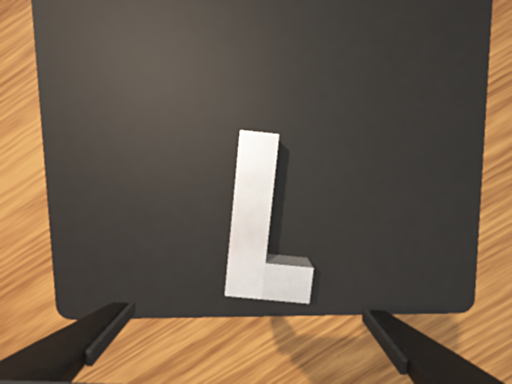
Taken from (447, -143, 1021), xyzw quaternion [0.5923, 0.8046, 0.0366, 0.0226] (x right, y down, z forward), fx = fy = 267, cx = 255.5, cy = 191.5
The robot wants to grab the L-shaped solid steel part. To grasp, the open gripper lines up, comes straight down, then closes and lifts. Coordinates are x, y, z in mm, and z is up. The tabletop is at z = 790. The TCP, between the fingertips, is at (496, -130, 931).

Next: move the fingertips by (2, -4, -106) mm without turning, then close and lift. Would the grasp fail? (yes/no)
yes

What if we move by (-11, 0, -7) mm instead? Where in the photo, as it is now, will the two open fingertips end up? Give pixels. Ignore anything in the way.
(151, 270) and (363, 277)

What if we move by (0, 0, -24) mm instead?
(160, 279) and (339, 284)
